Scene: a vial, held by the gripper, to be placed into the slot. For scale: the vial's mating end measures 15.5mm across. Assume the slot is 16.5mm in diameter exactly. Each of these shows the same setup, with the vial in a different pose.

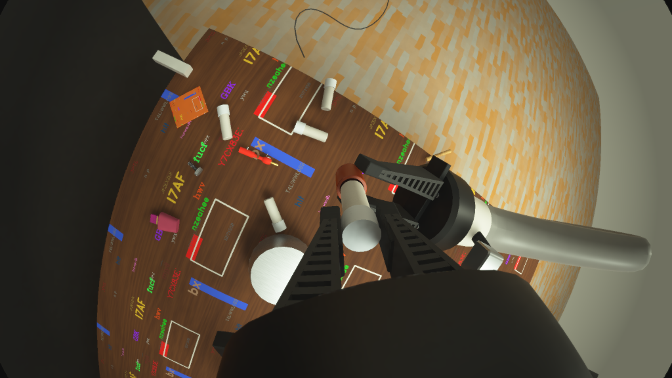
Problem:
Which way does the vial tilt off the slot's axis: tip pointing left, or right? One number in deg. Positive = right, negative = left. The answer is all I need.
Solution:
0
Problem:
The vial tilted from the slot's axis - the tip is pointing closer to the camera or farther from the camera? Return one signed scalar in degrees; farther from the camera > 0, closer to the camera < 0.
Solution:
0
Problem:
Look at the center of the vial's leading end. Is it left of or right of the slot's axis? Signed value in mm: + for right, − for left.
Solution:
0.0
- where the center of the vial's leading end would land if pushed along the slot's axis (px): (351, 189)
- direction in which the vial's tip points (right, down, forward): [-0.03, -0.41, 0.91]

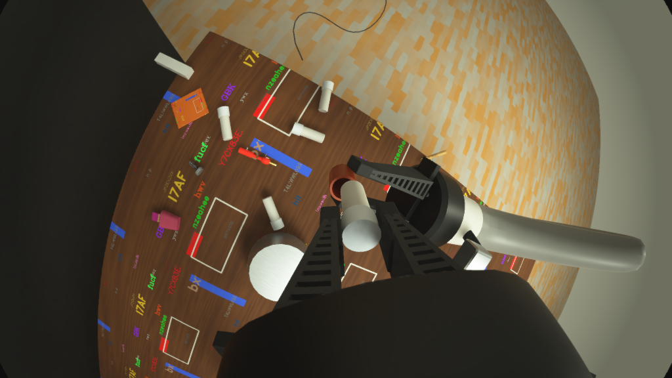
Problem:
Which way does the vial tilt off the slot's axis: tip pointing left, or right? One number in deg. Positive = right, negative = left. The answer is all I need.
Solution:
0
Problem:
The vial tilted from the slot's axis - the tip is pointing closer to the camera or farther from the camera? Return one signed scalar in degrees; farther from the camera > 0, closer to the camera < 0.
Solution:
0
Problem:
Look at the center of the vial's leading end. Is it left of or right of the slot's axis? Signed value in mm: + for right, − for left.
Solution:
+5.5
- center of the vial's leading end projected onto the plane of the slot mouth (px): (350, 183)
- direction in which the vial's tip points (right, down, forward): [-0.03, -0.41, 0.91]

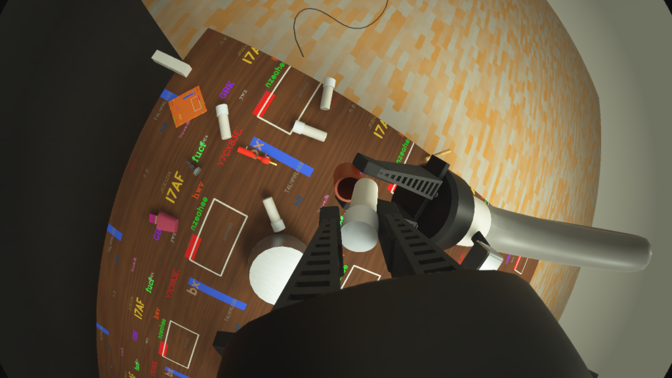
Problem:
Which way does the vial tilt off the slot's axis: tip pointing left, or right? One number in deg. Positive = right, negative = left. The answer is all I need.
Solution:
+12
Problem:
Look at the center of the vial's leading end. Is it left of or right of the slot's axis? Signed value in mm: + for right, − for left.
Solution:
+10.7
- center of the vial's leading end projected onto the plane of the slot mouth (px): (365, 187)
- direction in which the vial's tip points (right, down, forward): [0.18, -0.45, 0.88]

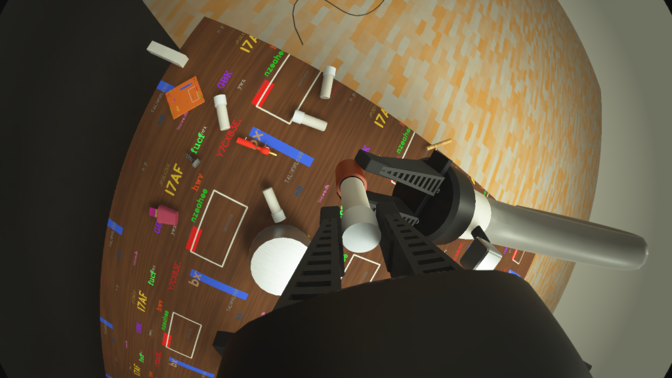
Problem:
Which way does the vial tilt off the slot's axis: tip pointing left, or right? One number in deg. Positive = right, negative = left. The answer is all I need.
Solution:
0
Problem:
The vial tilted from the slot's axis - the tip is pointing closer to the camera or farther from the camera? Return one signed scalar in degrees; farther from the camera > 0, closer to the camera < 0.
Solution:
0
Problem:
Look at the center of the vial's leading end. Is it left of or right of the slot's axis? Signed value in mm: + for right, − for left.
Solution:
0.0
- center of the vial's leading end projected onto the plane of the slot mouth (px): (351, 187)
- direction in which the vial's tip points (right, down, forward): [-0.03, -0.47, 0.88]

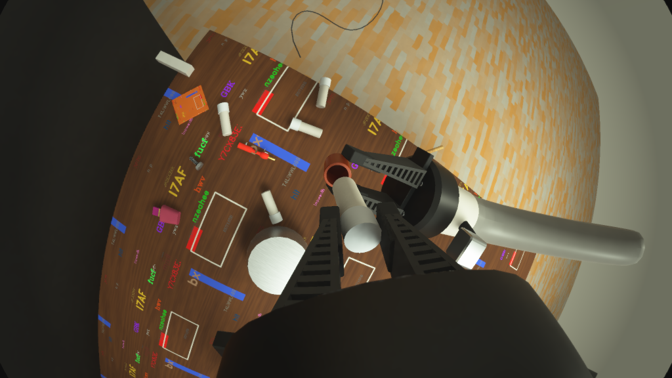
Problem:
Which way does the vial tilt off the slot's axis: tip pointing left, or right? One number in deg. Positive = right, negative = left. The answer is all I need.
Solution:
-6
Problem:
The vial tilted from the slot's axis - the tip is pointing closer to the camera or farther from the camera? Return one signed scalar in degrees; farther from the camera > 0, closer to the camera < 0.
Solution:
-6
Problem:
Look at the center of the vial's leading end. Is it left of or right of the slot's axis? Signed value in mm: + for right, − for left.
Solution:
+3.4
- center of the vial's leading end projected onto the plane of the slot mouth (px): (342, 175)
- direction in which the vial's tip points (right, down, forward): [-0.15, -0.48, 0.87]

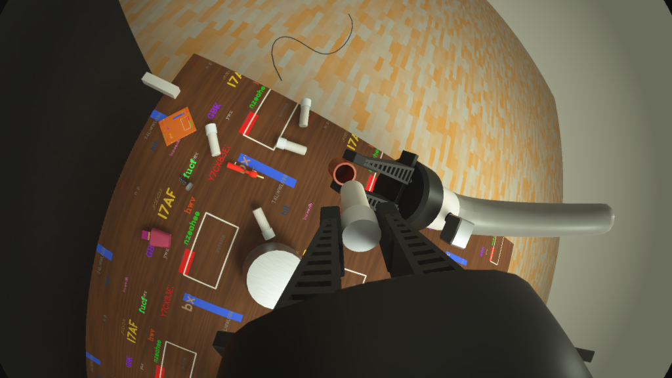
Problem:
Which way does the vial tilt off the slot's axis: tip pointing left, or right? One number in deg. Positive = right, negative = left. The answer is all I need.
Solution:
+9
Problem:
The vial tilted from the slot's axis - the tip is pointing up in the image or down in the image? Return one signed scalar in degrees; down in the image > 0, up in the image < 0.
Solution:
-7
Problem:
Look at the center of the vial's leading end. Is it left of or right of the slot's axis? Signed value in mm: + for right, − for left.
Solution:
-5.3
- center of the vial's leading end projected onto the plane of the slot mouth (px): (338, 174)
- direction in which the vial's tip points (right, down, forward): [-0.03, -0.41, 0.91]

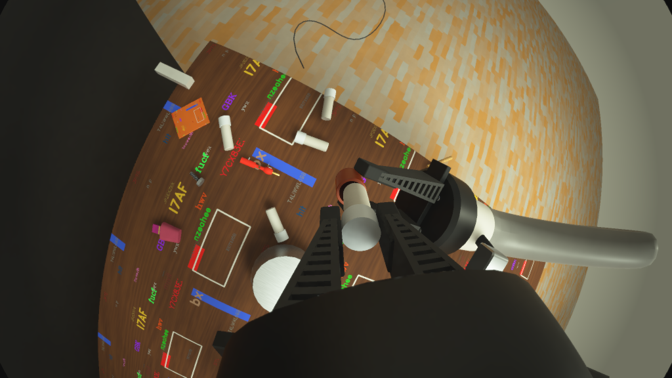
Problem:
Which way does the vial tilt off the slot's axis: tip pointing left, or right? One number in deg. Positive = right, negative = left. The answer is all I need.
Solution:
+2
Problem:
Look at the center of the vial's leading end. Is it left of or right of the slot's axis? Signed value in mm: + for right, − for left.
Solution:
+2.1
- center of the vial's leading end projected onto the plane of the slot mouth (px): (354, 193)
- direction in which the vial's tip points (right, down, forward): [0.02, -0.35, 0.94]
